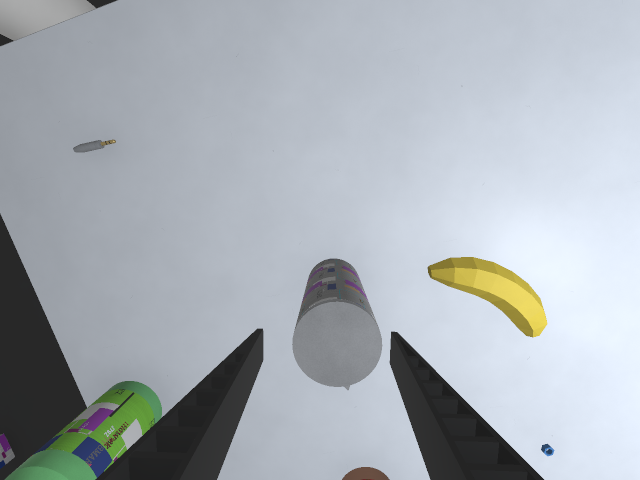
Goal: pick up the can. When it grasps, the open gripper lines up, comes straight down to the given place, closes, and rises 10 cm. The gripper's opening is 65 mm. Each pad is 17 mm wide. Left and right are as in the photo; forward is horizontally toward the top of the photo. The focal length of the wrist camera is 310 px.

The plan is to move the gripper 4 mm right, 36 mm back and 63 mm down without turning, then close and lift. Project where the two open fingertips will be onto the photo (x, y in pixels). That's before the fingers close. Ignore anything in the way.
(288, 352) and (377, 354)

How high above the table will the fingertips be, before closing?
94 mm

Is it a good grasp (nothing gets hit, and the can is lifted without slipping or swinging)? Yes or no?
No
